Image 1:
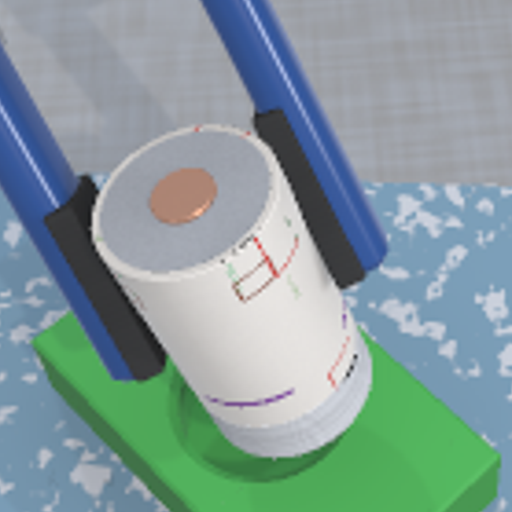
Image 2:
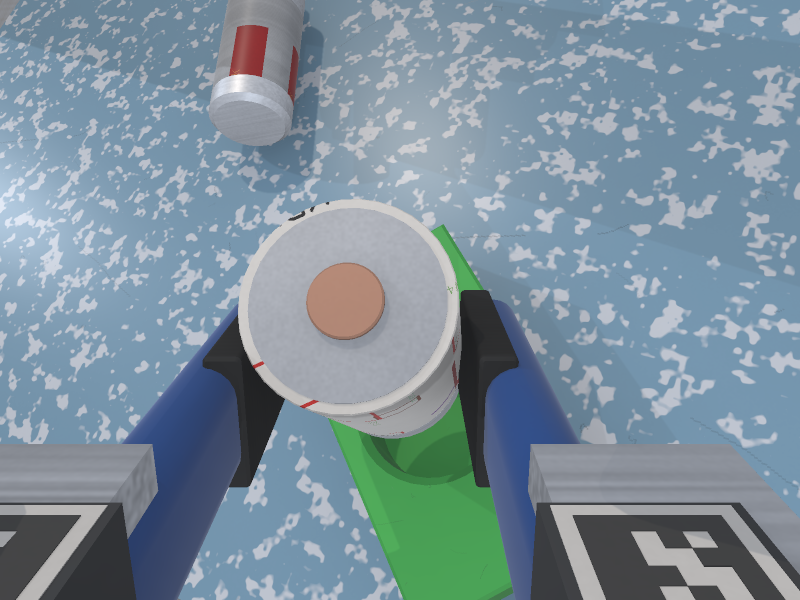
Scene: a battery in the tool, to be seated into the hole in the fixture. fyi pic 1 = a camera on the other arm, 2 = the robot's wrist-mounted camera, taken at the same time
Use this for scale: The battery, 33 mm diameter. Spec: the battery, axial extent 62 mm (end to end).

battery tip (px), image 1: (292, 384)
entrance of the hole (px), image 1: (262, 394)
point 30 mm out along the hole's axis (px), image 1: (247, 325)
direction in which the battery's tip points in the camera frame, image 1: [0.21, 0.63, 0.74]
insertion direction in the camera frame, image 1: [-0.01, 0.58, 0.81]
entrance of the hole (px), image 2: (429, 404)
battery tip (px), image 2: (393, 367)
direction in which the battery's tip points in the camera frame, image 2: [0.10, 0.26, 0.96]
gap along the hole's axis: 12.6 mm
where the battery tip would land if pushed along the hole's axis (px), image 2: (407, 382)
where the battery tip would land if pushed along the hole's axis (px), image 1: (296, 411)

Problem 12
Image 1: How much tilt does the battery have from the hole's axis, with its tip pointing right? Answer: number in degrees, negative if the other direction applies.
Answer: +11.5

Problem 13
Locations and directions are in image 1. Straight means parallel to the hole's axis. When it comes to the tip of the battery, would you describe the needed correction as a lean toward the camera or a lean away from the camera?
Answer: Away

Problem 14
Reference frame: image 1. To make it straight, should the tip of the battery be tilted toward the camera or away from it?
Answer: The tip should be tilted 7.9° away from the camera.

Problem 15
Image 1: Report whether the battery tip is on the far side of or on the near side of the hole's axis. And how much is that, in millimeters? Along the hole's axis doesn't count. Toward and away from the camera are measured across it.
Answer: near side, 5.4 mm

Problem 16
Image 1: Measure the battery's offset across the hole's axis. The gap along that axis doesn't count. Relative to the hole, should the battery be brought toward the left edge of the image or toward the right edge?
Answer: It should be brought toward the left edge.

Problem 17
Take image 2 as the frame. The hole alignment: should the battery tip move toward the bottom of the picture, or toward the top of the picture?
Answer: down
